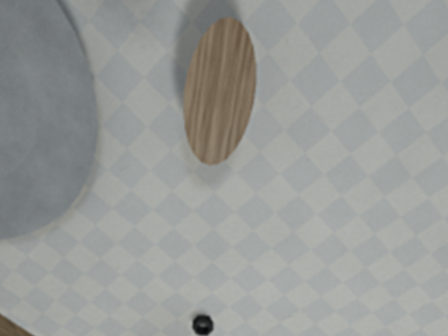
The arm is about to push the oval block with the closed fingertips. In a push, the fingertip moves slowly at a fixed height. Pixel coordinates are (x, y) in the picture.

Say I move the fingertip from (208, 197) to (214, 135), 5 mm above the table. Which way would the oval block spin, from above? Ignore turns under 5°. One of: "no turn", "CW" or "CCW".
no turn
